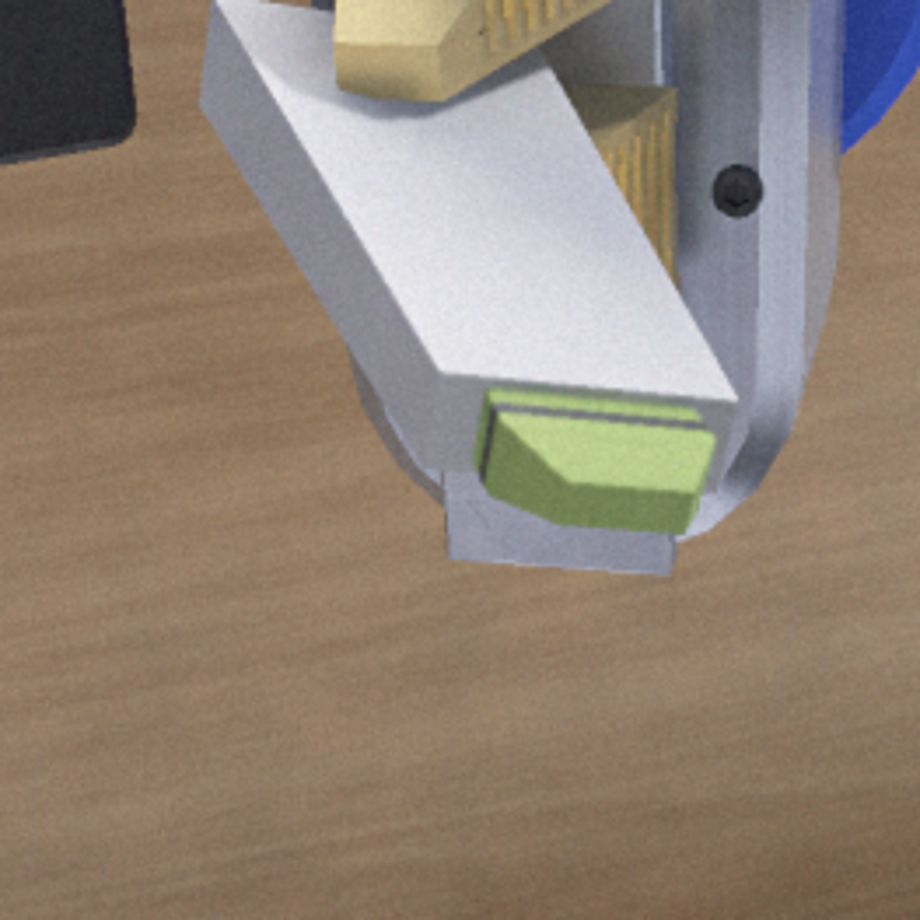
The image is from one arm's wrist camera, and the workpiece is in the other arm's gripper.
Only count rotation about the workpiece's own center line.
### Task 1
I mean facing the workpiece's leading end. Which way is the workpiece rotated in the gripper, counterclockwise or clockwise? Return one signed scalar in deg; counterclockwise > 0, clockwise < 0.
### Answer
-13

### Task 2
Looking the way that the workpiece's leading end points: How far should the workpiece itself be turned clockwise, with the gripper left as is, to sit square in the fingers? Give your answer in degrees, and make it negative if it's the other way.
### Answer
13

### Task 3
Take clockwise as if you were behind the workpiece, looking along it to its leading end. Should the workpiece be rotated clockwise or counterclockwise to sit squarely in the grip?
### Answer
clockwise
